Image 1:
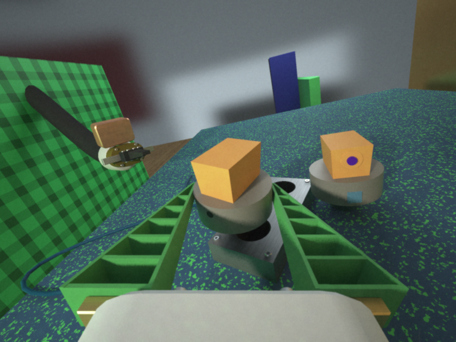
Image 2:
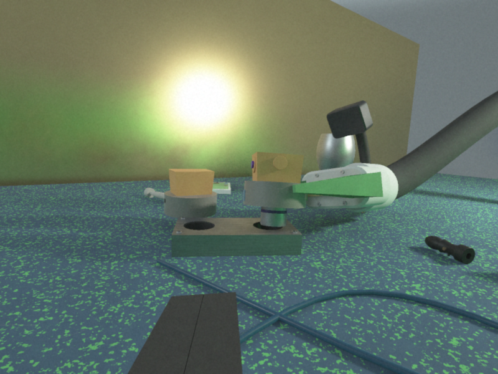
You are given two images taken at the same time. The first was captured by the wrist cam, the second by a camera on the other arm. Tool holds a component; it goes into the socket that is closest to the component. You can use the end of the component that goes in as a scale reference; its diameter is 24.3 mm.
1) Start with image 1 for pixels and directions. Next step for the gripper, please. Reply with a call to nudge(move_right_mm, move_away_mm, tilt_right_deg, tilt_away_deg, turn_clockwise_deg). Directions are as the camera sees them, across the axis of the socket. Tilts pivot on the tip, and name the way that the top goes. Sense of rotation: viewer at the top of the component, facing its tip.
nudge(11.3, -6.1, -6, 7, 0)
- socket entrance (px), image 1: [252, 228]
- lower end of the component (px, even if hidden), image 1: [237, 222]
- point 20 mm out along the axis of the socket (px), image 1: [248, 208]
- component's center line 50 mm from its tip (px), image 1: [230, 171]
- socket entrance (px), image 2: [267, 225]
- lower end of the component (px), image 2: [273, 224]
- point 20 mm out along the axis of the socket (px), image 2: [268, 205]
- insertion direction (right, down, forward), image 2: [-0.05, 0.99, 0.13]
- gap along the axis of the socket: 4.4 mm
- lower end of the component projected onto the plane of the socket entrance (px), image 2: [272, 229]
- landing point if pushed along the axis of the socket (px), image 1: [238, 227]
